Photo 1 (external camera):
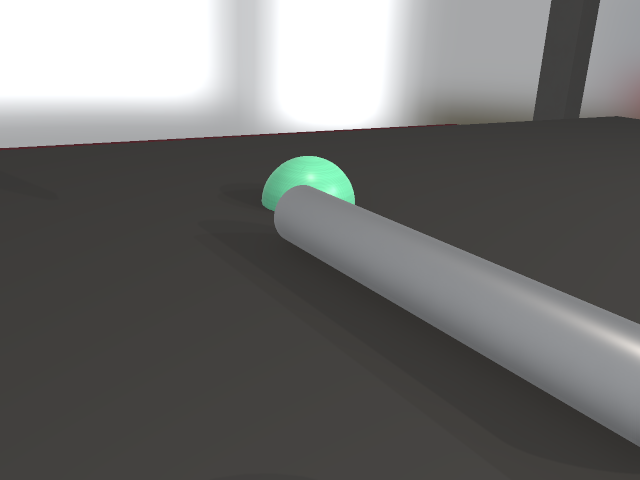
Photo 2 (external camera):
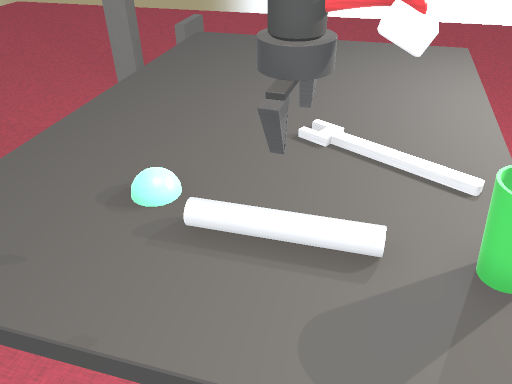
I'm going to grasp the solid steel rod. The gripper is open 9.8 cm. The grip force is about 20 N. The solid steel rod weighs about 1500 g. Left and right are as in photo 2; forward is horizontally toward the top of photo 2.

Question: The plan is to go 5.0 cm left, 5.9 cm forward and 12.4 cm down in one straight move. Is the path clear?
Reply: No
